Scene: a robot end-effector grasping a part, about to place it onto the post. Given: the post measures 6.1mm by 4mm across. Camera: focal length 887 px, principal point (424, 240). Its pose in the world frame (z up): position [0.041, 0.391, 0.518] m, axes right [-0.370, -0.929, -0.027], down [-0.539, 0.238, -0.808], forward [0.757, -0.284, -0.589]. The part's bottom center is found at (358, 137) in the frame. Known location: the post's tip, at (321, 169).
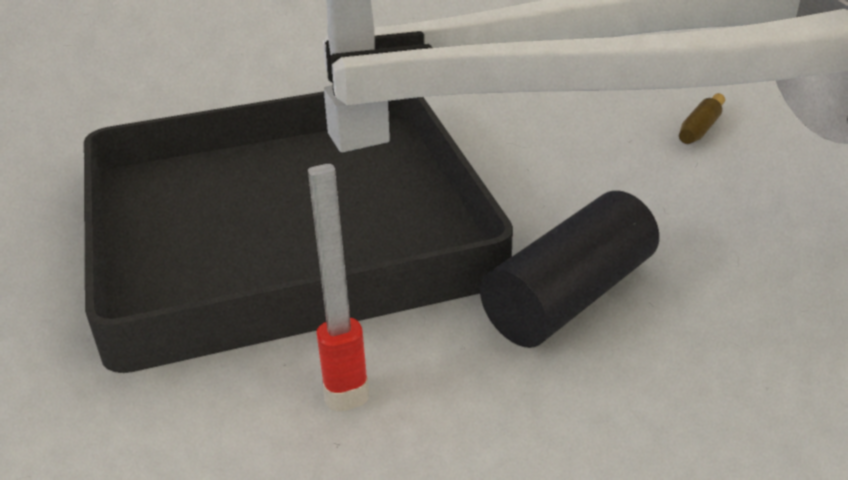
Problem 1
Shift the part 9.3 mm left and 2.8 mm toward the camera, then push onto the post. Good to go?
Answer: Yes. It's already straight, so go ahead.
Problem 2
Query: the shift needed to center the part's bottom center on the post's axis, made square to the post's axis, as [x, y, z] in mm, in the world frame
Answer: [-0.3, 9.7, 0.0]
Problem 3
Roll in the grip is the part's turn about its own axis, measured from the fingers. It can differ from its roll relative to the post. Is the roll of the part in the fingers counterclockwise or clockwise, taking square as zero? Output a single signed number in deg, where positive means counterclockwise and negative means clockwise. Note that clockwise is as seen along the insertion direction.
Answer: 8
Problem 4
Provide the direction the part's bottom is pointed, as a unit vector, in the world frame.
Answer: [0.03, 0.00, -1.00]
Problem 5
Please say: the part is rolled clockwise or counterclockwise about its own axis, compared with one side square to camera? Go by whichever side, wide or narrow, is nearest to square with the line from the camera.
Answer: Counterclockwise
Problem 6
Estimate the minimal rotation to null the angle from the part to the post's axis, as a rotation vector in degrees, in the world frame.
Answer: [0, 2, 0]
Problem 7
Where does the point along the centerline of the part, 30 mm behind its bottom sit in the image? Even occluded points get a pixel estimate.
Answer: (349, 14)
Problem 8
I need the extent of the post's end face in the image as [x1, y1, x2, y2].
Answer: [307, 163, 334, 175]
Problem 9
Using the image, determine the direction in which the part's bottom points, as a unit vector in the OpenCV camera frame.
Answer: [0.02, 0.79, 0.61]
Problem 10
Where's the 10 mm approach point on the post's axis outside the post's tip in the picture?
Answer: (317, 131)
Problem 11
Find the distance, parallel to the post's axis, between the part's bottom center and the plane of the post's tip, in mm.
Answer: 6.1 mm
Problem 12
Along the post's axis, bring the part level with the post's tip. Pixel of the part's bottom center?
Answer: (360, 160)
